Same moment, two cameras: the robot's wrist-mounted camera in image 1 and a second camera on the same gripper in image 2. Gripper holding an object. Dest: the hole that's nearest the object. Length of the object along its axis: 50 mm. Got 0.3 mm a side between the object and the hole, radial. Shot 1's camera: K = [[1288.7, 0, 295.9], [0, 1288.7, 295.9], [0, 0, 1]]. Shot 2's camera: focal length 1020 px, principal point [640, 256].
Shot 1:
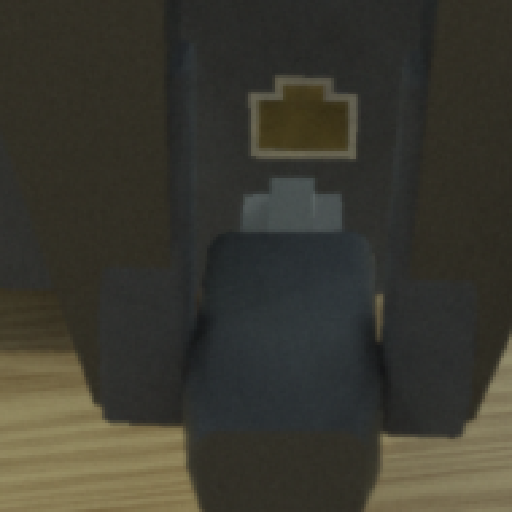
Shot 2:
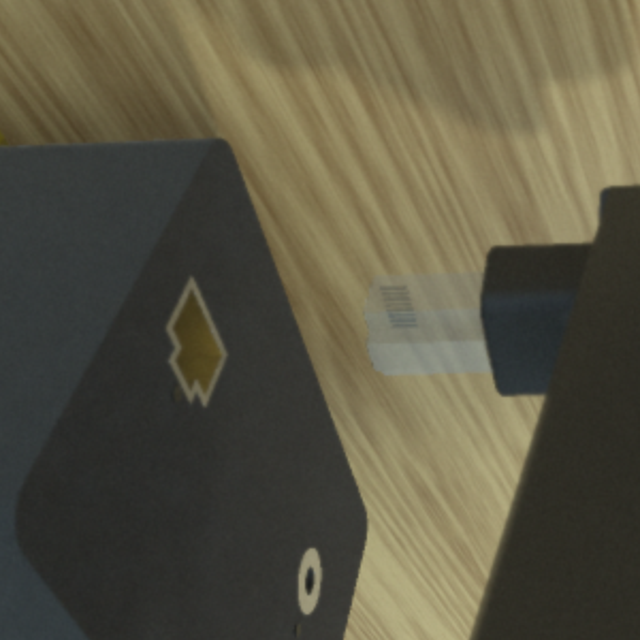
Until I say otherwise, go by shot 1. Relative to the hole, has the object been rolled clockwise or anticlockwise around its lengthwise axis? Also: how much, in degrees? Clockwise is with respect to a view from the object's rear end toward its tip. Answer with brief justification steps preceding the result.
Across its tip, its midline runs from [245, 218] to [341, 217]
Matched to the hole, that would run from [245, 217] to [341, 218]
So it's rolled about 1° anticlockwise
Final answer: 1° anticlockwise
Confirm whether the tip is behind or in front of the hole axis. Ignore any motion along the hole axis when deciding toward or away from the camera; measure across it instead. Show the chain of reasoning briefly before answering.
Shot 1: tip at [293, 218], hole at [303, 125]
Shot 2: tip at [377, 326], hole at [198, 342]
Let g be the gap along the axis, d the offset away from shot 1's camera, and s the offset to the right in shot 1
s ≈ -0.8 mm
In shot 1 it looks 11.1 mm out along the axis: 0.39 g + 0.92 d + 0.01 s = 11.1
In shot 2 it looks 21.2 mm out along the axis: 0.91 g + 0.31 d - 0.29 s = 21.2
Solving: g = 22.1 mm, d = 2.7 mm
Final answer: Behind
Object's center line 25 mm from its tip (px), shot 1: [288, 326]
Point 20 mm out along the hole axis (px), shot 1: [300, 190]
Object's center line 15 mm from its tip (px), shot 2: [493, 322]
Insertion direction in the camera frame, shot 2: [-1.00, 0.04, 0.03]
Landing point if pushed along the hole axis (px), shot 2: [207, 331]
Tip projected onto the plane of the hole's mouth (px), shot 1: [296, 144]
